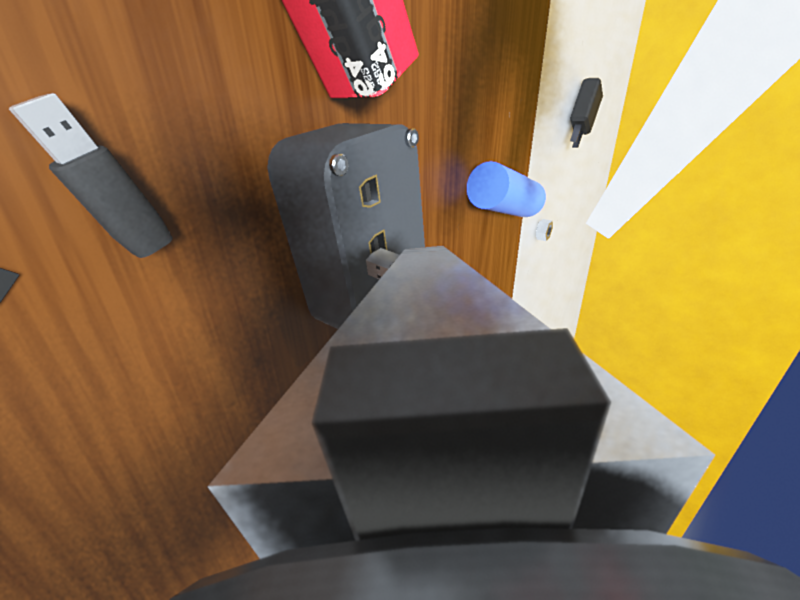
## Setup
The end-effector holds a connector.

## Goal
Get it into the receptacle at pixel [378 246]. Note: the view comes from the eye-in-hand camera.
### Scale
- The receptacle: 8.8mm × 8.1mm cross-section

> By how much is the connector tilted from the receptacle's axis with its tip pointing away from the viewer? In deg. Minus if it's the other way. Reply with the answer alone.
2
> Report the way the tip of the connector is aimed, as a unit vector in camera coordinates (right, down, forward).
[-0.75, -0.33, 0.57]
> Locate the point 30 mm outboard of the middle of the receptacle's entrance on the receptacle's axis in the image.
(444,263)
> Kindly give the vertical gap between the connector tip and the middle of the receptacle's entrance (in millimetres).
10.9 mm
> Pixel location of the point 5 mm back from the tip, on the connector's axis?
(384,266)
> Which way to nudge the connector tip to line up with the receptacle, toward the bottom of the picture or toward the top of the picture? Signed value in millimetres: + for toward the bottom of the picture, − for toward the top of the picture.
-6.1
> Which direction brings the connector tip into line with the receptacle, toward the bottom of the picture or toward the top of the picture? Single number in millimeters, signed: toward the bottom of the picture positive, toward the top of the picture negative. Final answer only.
-6.1
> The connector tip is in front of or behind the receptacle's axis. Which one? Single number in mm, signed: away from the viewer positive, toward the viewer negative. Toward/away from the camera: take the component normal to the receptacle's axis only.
-12.8
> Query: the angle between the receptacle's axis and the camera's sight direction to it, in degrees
50°
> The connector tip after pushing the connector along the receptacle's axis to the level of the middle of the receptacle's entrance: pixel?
(351,255)
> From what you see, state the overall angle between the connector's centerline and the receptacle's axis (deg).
4°
